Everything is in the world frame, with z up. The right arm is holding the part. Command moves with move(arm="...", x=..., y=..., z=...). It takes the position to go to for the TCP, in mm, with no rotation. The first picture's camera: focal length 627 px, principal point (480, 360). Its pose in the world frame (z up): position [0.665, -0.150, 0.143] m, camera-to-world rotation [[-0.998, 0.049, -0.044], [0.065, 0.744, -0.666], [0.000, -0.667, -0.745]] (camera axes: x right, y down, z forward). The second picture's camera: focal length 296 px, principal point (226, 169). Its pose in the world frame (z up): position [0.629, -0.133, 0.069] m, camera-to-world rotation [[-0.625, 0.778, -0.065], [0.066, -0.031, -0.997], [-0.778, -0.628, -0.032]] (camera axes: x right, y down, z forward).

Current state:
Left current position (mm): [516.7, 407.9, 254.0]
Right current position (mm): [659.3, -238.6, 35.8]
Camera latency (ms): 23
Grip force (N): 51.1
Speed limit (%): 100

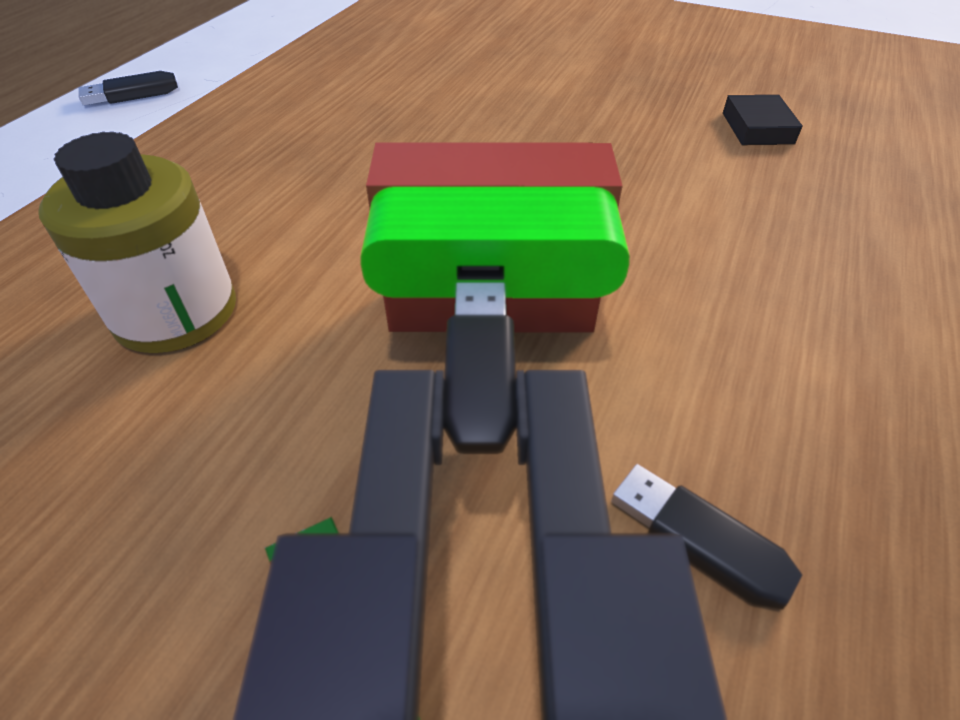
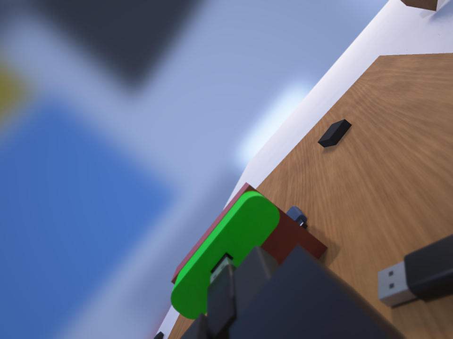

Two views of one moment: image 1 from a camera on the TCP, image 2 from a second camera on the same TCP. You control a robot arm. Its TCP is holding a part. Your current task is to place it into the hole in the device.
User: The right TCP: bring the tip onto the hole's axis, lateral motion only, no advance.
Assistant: move(arm="right", x=659.3, y=-238.6, z=35.8)
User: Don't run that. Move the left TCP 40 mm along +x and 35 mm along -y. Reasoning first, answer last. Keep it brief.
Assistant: Now at [516.7, 407.9, 254.0]
Move by [40.0, -35.0, 0.0]
x: 516.7 + 40.0 = 556.7
y: 407.9 - 35.0 = 372.9
z: 254.0 + 0.0 = 254.0
Answer: move(arm="left", x=556.7, y=372.9, z=254.0)
